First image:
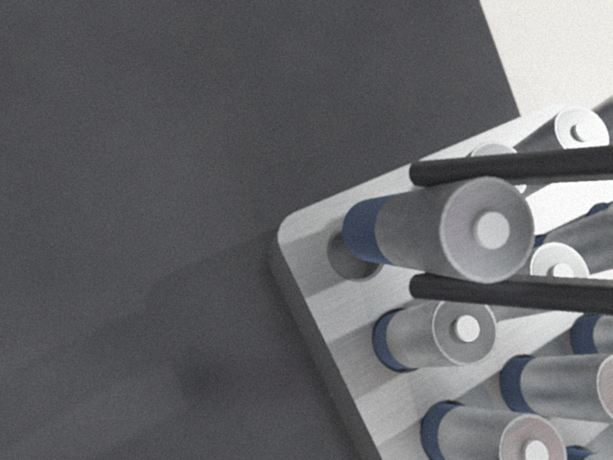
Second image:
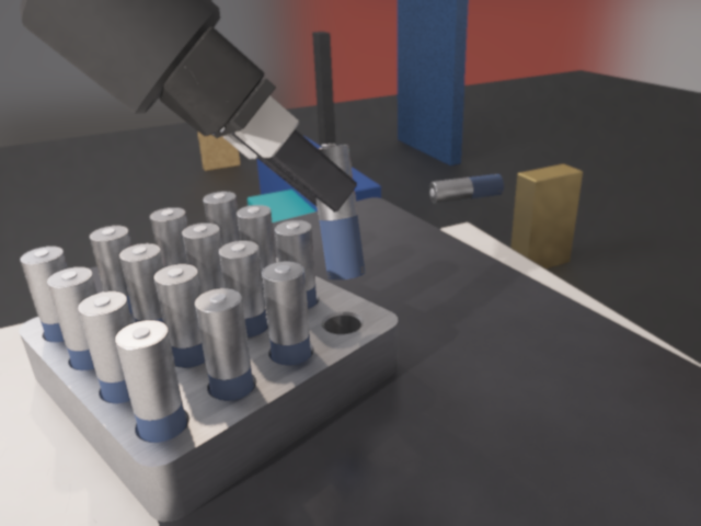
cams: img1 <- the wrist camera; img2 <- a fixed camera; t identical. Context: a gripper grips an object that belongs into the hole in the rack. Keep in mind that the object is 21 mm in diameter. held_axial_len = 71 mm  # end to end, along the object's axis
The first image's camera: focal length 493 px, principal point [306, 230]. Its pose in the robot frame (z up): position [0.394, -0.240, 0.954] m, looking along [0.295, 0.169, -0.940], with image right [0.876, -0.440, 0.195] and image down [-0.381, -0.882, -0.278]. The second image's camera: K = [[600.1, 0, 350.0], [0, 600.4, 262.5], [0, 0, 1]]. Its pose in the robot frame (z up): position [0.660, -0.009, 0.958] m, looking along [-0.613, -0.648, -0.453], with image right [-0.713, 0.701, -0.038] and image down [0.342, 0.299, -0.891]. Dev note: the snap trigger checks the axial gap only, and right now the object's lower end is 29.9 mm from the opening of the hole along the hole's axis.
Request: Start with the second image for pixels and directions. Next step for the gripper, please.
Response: Swing the object's rear end 5 degrees right and 15 degrees toward the camera, pivoting on its tip. Shift the object 3.6 mm left and 1.0 mm toward the camera. Then guide it straight in.

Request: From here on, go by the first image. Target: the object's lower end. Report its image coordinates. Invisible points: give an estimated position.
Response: [371, 230]

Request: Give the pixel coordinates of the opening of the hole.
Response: [356, 251]

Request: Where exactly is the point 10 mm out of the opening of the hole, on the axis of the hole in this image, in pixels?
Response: [364, 245]

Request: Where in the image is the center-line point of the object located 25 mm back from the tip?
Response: [400, 230]

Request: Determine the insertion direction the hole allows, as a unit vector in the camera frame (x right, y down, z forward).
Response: [-0.20, 0.28, 0.94]

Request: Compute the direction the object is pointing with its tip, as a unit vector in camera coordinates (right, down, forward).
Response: [-0.20, 0.00, 0.98]

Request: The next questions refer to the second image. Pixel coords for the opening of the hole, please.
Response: [342, 322]

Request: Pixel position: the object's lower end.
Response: [346, 275]

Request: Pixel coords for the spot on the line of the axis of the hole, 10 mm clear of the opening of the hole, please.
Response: [341, 307]

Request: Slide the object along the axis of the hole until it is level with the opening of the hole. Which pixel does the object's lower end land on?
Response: [348, 321]

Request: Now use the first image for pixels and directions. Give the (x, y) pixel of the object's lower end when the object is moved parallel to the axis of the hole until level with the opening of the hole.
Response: [347, 251]

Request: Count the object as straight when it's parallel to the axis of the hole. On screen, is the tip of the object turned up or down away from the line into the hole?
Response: up

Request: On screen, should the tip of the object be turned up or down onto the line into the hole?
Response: down

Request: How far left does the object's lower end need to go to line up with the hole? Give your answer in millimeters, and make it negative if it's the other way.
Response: -3.8

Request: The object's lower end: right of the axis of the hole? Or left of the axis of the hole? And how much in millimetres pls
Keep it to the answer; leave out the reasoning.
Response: 3.8 mm left
